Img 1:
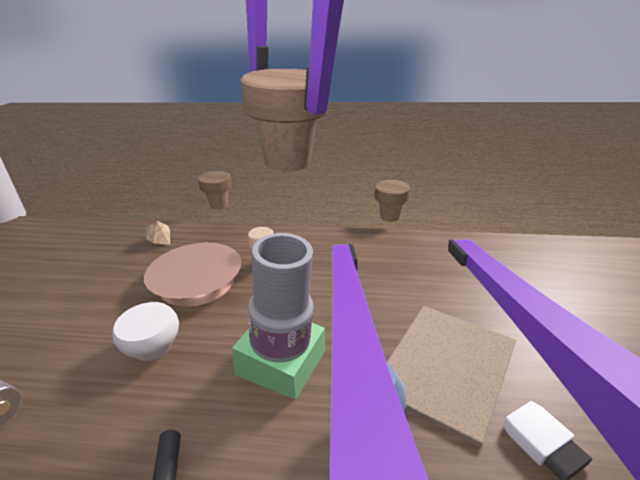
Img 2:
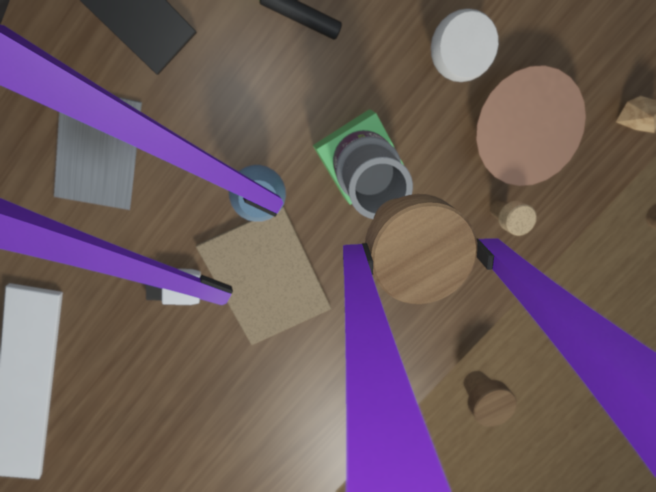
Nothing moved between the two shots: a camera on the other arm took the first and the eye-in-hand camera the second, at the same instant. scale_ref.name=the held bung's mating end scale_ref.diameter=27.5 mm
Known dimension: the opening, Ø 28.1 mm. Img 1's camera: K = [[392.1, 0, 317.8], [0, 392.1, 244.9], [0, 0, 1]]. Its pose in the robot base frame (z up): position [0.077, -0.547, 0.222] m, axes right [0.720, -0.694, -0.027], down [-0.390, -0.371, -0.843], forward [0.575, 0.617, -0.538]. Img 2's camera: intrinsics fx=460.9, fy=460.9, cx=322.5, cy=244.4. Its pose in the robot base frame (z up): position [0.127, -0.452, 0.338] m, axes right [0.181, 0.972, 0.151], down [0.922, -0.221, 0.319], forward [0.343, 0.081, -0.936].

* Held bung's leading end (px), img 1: x=287, y=162
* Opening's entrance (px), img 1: x=282, y=249
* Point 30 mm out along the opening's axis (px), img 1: x=283, y=203
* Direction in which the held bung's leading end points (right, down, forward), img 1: [-0.02, 0.83, 0.56]
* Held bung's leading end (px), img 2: x=397, y=222
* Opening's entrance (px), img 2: x=381, y=189
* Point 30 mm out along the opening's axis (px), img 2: x=391, y=205
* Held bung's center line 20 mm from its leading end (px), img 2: x=410, y=238
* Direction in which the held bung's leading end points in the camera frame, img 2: [-0.10, -0.34, 0.93]
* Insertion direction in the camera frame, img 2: [-0.05, -0.38, 0.92]
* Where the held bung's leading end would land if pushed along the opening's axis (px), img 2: x=377, y=189
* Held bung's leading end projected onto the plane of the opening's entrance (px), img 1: x=284, y=251

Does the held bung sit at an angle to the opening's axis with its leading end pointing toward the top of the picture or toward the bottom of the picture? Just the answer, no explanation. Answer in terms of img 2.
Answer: Down

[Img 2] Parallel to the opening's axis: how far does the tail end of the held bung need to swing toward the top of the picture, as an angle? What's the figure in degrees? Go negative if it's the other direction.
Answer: -2

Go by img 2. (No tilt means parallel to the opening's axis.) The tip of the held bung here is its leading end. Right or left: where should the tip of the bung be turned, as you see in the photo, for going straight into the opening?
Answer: right

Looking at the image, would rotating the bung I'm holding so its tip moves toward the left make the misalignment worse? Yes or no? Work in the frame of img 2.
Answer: Yes
